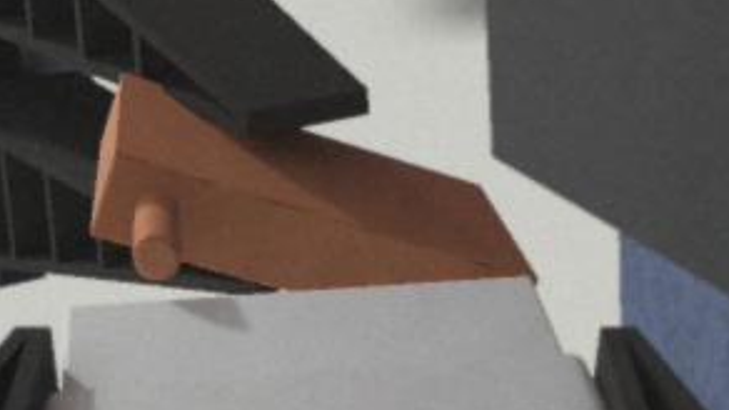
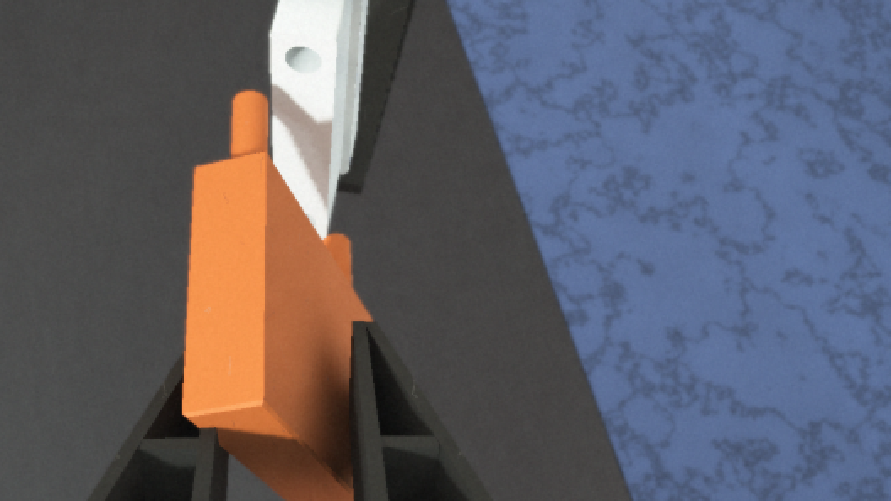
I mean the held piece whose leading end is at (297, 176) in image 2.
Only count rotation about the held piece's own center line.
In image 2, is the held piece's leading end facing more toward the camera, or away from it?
Away
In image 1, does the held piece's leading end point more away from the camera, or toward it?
Toward
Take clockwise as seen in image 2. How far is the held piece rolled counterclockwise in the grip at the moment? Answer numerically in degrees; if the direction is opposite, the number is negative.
21
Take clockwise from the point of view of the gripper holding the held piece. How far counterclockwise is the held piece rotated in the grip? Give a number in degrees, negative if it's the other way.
21
